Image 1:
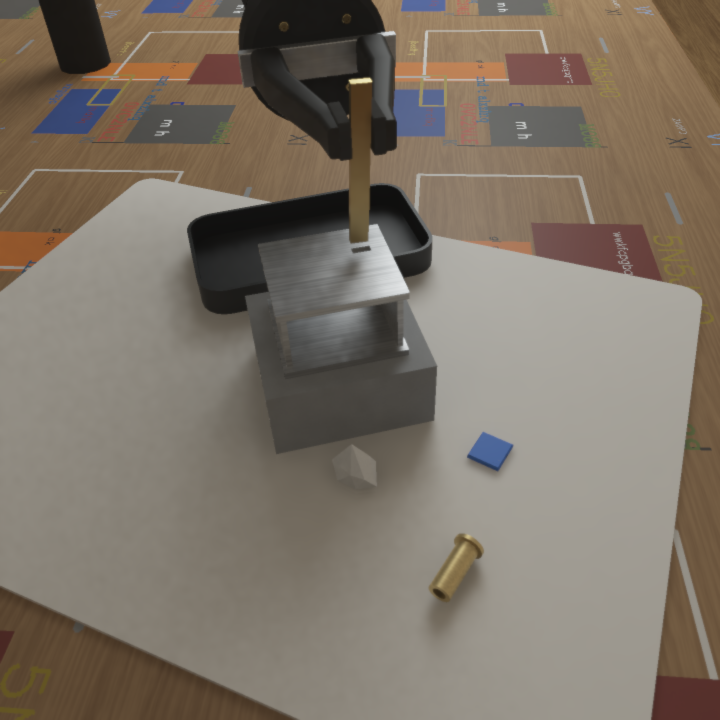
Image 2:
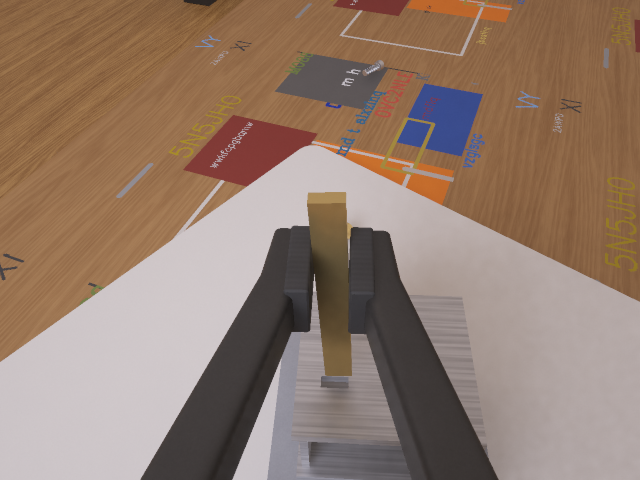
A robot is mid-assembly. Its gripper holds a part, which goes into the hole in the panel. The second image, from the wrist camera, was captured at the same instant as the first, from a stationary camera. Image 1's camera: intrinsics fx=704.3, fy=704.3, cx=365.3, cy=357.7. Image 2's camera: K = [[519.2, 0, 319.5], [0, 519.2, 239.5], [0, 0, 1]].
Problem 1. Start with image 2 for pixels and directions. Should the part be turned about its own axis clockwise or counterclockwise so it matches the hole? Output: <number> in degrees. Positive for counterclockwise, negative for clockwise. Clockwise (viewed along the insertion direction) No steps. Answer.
0

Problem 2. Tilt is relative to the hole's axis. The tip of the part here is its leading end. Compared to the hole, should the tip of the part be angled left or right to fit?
Left.

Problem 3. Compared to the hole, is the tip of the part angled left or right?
Right.

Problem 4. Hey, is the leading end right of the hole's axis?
yes

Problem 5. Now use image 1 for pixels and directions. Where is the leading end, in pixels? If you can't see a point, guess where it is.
[358, 240]

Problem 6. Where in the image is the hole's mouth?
[361, 249]

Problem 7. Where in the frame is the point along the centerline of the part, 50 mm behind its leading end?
[359, 149]

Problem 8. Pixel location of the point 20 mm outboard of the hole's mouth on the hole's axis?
[359, 216]

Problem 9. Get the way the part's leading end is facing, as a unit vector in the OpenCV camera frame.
[-0.02, 0.73, 0.69]

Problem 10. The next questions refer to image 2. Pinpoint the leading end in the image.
[338, 370]

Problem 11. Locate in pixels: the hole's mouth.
[334, 382]

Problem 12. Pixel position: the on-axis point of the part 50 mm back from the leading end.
[332, 280]

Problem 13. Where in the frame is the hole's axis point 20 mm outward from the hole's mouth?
[335, 352]

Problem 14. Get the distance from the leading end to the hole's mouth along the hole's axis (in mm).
6.5 mm

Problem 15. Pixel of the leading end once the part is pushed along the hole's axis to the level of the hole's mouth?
[338, 379]

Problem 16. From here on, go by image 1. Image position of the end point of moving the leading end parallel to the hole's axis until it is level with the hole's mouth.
[359, 251]

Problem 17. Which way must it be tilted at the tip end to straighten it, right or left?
right
